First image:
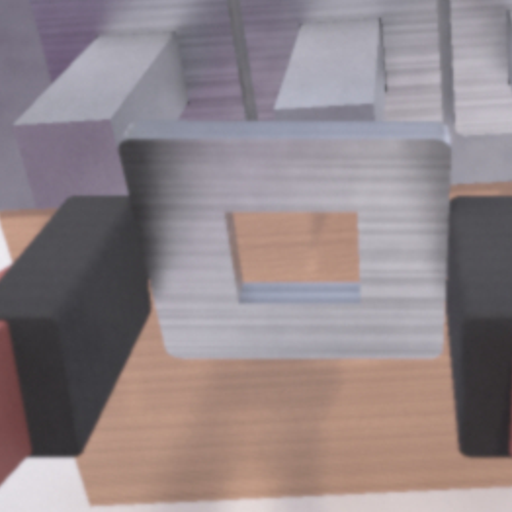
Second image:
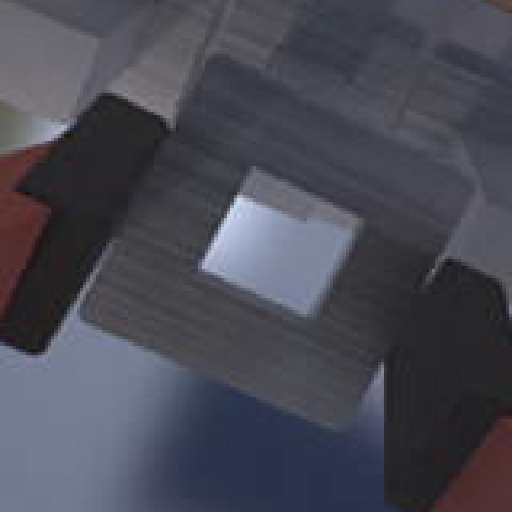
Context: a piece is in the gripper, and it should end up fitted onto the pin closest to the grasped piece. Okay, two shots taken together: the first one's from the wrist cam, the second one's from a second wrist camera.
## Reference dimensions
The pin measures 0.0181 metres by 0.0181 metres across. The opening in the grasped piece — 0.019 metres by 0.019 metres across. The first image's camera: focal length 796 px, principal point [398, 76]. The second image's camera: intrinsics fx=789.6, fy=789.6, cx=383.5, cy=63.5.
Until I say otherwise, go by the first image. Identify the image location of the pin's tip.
[328, 150]
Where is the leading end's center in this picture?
[298, 238]
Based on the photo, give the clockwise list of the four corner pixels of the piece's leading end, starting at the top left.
[124, 119], [450, 119], [441, 337], [174, 336]
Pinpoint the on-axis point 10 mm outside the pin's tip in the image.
[324, 178]
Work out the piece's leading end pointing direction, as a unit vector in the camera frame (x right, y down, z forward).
[0.00, -0.54, 0.84]
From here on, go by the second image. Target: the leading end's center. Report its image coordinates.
[281, 239]
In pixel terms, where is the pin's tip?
[282, 165]
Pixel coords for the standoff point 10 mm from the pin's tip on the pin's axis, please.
[277, 187]
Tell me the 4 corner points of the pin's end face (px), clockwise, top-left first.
[256, 105], [345, 142], [307, 223], [219, 188]
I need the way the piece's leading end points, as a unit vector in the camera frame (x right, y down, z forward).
[-0.12, -0.12, 0.99]
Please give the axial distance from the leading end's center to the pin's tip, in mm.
27.7 mm
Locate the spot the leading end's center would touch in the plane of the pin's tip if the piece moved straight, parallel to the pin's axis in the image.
[293, 170]
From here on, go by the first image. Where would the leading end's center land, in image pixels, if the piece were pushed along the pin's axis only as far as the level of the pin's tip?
[316, 150]
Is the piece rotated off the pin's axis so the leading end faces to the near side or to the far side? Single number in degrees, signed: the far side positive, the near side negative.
-9
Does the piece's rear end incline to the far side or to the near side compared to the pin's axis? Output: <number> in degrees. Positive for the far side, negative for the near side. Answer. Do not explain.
9
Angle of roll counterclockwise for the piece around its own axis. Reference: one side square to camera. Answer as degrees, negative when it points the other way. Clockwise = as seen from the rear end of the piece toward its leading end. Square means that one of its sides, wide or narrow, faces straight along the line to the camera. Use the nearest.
10
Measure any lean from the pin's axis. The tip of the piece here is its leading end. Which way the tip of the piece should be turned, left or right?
It should be turned to the right.
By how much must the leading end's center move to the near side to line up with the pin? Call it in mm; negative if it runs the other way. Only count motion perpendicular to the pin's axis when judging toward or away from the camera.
0.6
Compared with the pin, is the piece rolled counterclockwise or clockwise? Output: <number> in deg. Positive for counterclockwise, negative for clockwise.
-4
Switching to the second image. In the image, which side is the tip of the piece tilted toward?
Left
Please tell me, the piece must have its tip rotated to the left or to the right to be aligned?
To the right.
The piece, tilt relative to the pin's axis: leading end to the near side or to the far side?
Far side
